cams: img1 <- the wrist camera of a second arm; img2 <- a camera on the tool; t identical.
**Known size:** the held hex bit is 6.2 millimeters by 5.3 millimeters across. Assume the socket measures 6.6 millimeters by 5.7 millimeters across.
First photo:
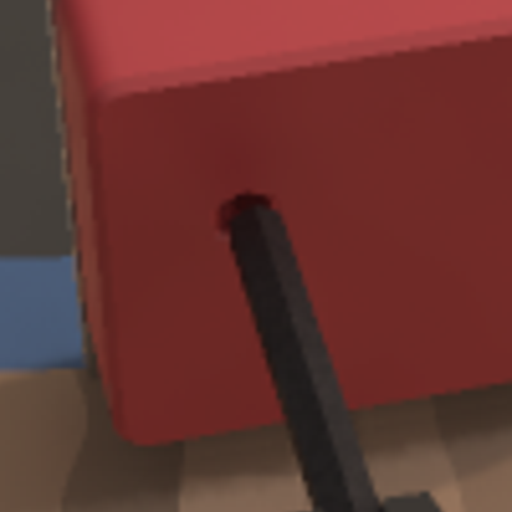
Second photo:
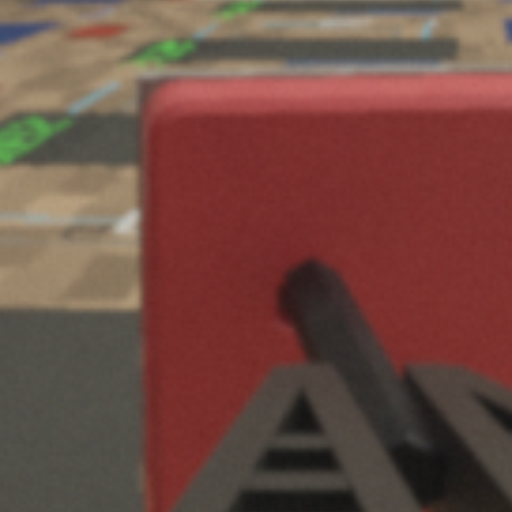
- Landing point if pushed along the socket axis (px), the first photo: (246, 201)
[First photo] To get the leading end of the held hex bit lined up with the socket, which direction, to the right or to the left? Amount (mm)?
Left, 0.6 mm
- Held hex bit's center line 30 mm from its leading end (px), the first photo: (323, 438)
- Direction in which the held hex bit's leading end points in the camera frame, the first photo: [-0.21, -0.66, 0.72]
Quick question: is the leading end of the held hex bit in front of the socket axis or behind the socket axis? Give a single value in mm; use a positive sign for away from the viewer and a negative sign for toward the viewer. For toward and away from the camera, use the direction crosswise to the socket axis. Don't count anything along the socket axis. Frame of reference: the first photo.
-2.4
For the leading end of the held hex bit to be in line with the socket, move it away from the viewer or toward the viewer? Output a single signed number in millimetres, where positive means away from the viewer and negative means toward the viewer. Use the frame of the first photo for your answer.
2.4
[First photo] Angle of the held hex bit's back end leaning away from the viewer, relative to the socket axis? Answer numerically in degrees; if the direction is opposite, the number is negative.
0
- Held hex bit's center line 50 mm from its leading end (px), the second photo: (383, 433)
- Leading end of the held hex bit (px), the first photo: (254, 225)
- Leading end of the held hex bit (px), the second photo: (310, 287)
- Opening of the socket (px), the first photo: (246, 218)
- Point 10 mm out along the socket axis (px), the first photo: (267, 284)
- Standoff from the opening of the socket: 3.7 mm
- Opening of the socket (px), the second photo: (305, 303)
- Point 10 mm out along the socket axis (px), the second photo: (316, 326)
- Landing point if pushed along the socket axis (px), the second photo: (306, 279)
